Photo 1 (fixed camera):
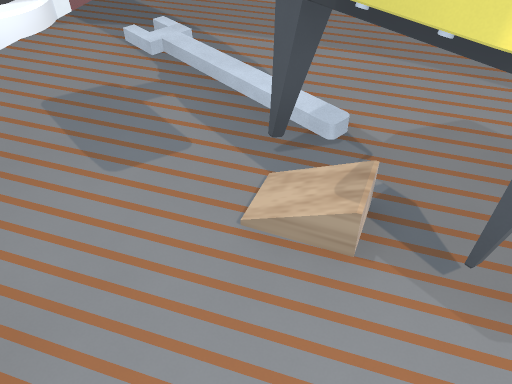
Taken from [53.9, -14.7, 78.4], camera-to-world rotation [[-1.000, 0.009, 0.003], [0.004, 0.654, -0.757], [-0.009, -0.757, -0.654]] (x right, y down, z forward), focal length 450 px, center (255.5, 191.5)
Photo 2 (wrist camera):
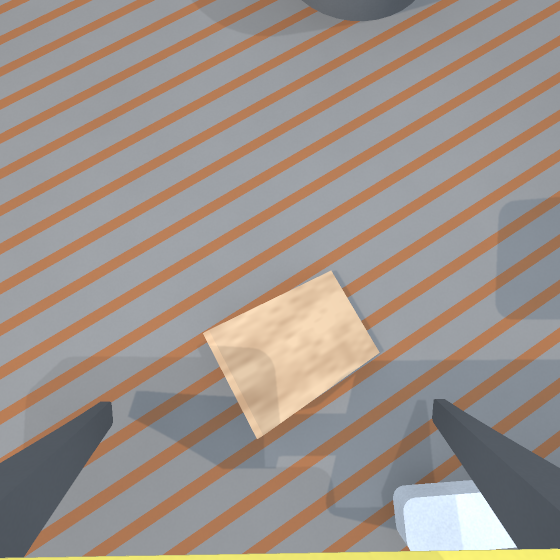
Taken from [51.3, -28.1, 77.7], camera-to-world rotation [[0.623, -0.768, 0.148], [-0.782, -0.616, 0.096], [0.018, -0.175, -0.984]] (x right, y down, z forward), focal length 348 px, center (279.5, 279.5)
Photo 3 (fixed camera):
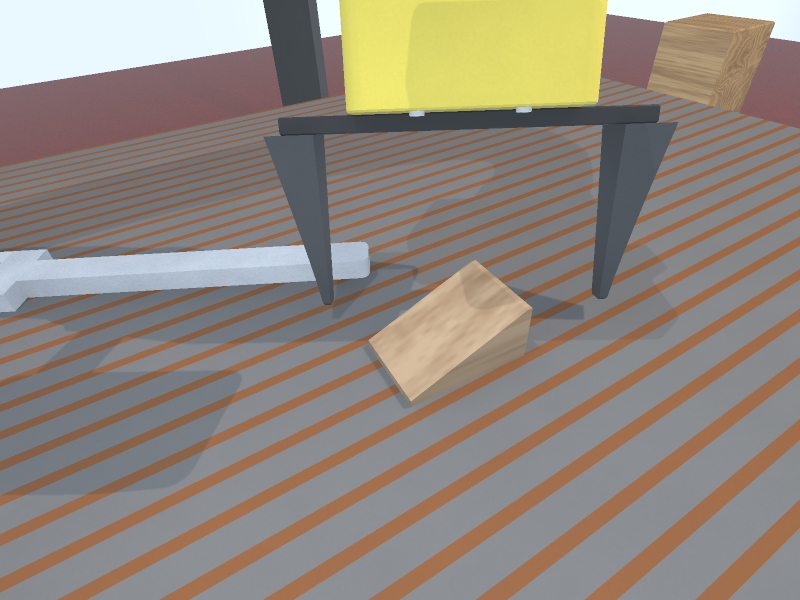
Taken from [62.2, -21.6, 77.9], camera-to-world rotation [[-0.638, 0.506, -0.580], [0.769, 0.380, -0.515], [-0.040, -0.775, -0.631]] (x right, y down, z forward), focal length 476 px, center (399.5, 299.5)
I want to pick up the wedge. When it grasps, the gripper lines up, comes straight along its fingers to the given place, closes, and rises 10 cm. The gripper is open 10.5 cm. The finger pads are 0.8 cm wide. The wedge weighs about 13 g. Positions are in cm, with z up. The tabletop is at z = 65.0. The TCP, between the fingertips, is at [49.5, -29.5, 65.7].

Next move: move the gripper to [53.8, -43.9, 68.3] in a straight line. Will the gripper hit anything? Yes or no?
No
